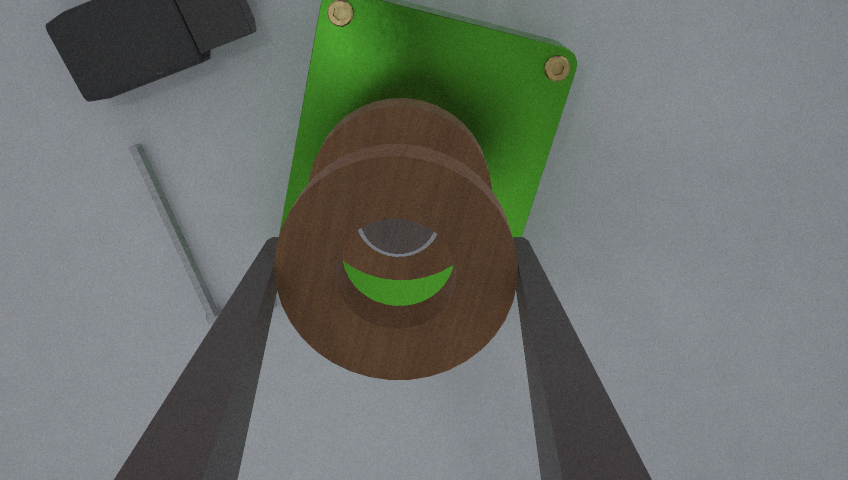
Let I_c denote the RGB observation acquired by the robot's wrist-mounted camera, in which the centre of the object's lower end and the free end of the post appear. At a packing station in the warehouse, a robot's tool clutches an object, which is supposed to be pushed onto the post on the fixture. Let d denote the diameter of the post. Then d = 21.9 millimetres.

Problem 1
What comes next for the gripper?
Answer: It's lined up and straight, so push it straight on.
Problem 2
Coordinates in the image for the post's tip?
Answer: (398, 219)
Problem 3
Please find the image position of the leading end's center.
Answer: (398, 255)
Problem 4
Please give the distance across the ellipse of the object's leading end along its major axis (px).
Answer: 227
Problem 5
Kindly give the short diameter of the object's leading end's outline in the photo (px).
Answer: 209
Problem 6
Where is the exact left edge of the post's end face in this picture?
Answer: (360, 215)
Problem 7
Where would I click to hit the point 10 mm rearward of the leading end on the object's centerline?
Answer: (396, 273)
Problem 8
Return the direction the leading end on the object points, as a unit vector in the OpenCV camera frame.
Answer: [0.01, -0.36, 0.93]
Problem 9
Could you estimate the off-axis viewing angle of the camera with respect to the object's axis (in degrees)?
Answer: 22
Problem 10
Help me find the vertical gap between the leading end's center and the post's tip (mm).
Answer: 23
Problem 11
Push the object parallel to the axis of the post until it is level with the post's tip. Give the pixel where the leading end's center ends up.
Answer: (401, 216)
